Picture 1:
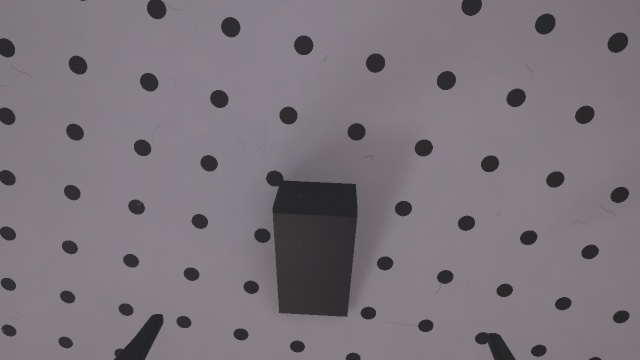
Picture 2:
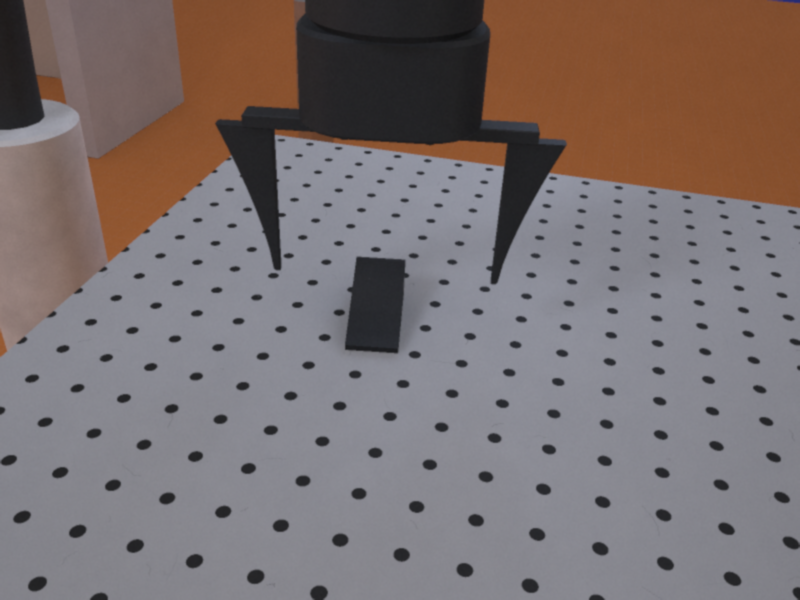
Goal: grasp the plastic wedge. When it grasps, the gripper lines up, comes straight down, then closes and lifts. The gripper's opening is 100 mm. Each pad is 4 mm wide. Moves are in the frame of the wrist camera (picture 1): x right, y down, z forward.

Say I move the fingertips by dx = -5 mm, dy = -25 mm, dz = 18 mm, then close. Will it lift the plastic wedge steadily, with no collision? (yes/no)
yes

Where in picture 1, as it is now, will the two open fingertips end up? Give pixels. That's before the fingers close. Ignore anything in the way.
[164, 230] and [454, 246]
